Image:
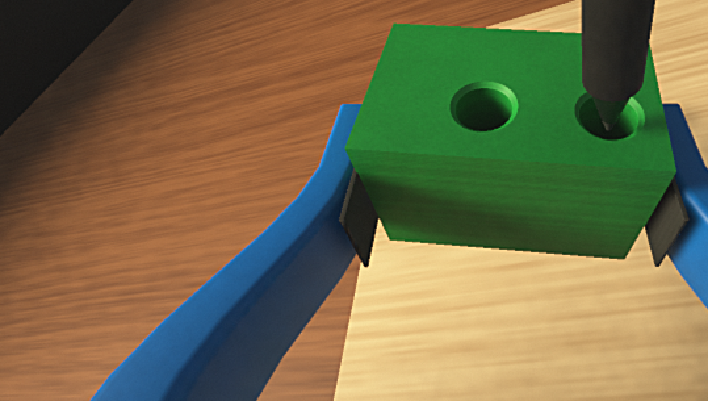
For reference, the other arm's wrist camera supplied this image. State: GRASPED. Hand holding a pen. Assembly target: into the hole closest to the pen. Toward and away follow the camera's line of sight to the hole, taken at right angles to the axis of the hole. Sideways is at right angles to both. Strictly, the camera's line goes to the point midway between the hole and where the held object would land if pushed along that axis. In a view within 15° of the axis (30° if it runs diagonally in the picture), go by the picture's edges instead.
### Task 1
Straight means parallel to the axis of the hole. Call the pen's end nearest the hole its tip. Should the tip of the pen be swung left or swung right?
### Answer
It should be swung left.

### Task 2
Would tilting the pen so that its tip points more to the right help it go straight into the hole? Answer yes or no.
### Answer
no

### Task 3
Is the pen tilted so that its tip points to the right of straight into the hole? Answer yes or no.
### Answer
yes

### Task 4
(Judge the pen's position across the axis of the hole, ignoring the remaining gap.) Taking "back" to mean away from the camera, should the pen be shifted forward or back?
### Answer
back

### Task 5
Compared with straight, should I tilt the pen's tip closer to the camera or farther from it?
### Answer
Closer to the camera.

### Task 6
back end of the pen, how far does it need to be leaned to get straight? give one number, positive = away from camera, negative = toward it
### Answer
+4°
